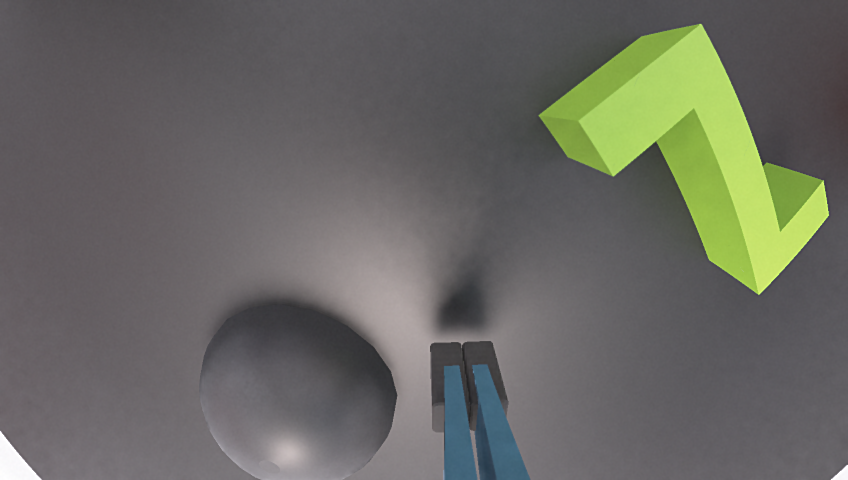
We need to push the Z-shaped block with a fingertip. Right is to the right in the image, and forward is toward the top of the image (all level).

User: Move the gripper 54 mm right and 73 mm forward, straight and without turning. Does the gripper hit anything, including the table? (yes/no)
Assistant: yes

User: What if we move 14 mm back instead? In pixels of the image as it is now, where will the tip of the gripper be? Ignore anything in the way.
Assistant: (458, 390)
